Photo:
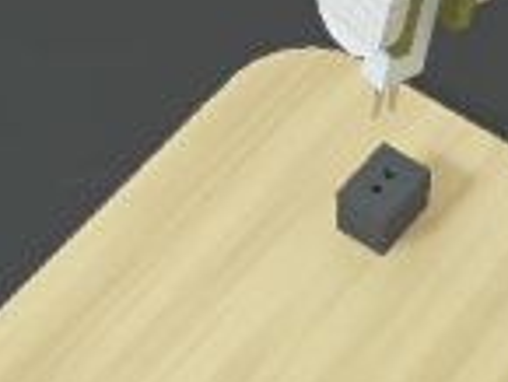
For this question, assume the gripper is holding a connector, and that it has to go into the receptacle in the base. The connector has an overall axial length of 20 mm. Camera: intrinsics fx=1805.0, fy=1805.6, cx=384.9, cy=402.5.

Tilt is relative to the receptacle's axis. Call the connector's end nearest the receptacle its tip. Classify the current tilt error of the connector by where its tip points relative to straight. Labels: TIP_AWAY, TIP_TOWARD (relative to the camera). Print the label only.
TIP_TOWARD

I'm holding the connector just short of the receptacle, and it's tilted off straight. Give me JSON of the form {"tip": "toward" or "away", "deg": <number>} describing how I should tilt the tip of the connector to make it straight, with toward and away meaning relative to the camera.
{"tip": "away", "deg": 6}

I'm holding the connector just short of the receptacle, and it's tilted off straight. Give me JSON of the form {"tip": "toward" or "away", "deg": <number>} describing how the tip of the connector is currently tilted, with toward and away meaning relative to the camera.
{"tip": "toward", "deg": 6}

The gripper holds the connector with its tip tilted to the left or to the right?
The tip is tilted to the left.

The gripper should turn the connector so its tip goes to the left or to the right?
So the tip goes to the right.

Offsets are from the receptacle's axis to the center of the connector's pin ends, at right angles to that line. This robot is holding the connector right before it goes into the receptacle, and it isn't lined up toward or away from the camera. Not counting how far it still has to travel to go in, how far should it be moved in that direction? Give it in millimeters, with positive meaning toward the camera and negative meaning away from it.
+2.9 mm

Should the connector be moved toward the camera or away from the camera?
toward the camera
